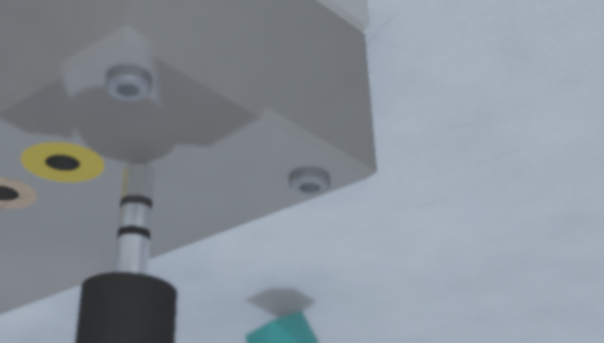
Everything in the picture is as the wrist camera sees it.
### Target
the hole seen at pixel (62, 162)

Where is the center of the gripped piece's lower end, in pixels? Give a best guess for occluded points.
(139, 166)

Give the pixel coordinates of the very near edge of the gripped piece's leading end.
(140, 161)

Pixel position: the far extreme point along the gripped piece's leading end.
(138, 171)

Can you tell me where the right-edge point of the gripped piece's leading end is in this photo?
(150, 167)

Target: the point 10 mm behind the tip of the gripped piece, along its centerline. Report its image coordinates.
(132, 253)

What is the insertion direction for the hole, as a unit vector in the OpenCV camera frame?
[0.05, -0.78, 0.63]

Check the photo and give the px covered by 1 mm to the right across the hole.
8.8

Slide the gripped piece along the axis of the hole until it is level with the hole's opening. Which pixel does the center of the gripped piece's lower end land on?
(140, 157)

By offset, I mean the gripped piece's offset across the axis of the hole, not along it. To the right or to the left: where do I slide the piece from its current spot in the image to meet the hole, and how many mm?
To the left, 8.6 mm

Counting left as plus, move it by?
8.6 mm

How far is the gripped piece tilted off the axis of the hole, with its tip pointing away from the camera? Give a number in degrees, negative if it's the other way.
0

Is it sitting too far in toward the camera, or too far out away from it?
Too far in toward the camera

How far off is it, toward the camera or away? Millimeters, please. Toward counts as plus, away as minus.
+2.9 mm
